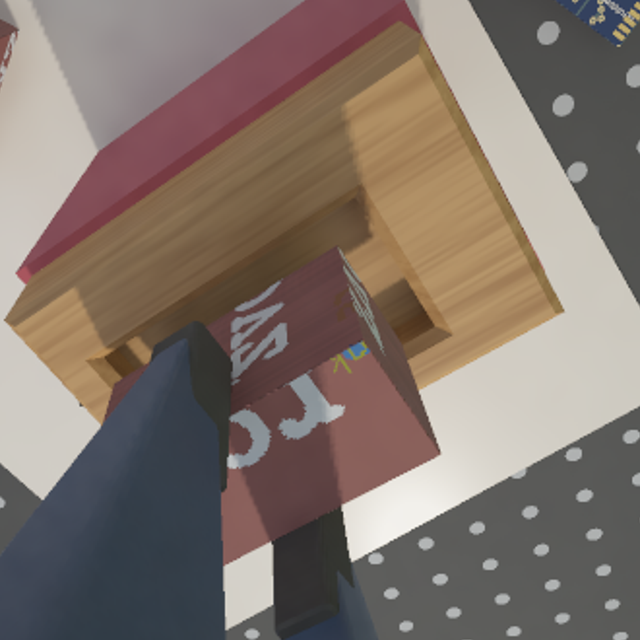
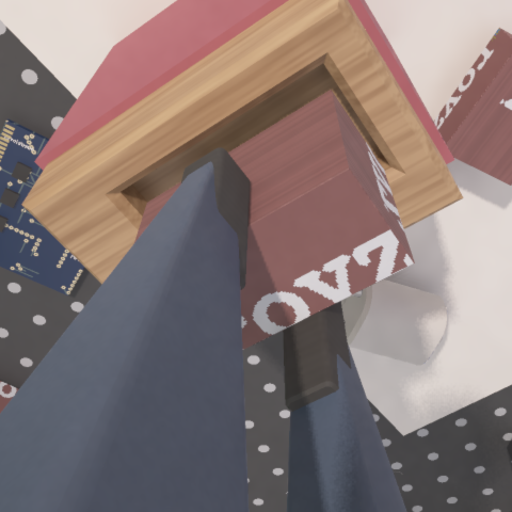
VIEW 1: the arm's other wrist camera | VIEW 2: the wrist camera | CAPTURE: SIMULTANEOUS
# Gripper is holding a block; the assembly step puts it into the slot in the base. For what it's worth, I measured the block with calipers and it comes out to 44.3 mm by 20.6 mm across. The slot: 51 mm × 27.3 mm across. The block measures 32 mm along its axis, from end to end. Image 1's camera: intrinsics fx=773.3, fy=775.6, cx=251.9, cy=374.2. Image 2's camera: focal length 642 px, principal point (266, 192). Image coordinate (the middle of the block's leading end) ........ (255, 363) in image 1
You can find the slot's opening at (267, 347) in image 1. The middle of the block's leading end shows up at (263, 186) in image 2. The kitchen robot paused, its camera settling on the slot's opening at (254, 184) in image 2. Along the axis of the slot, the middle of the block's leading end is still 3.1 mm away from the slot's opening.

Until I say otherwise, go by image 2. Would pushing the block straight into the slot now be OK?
Yes. It's lined up and straight, so slide it straight in.
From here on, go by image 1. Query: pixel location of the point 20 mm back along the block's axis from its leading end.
(256, 430)
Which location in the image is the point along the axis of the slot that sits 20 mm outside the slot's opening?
(270, 410)
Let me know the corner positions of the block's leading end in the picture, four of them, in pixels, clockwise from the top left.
(114, 383), (337, 244), (401, 342), (186, 464)
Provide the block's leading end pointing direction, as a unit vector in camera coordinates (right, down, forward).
[0.00, -0.50, 0.87]
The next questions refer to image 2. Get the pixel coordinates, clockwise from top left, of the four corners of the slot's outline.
(118, 196), (324, 66), (393, 171), (196, 281)
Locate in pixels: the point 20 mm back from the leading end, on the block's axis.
(263, 242)
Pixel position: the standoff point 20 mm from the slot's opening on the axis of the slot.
(252, 238)
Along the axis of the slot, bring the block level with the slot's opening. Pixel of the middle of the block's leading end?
(263, 178)
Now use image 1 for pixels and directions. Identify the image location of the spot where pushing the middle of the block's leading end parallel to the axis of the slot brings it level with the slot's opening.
(255, 354)
